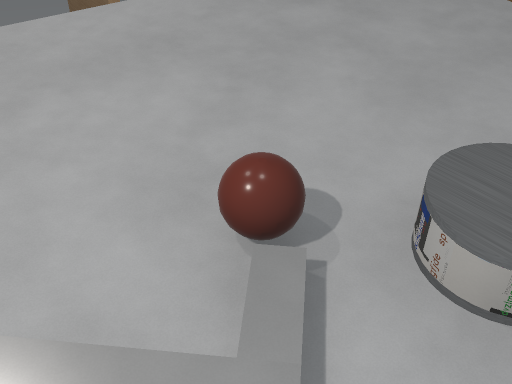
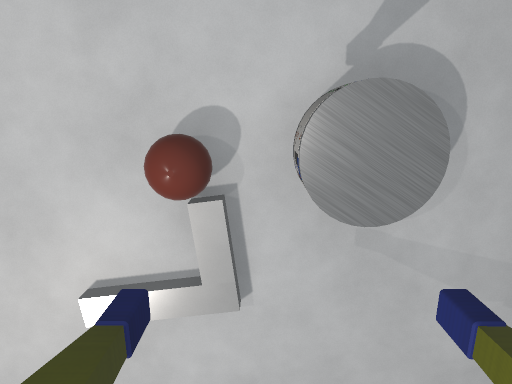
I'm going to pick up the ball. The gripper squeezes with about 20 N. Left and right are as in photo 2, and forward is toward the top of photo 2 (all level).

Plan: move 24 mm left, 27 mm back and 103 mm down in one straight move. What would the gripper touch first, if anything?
Nothing

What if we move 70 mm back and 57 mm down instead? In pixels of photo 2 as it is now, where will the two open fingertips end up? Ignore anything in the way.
(196, 361) and (360, 361)

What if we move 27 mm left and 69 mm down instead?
(141, 224) and (310, 224)

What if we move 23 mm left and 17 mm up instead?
(38, 342) and (380, 343)

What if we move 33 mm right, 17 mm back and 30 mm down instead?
(259, 299) and (474, 300)

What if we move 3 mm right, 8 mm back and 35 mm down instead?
(186, 271) and (396, 271)

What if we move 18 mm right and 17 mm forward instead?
(207, 252) and (508, 252)
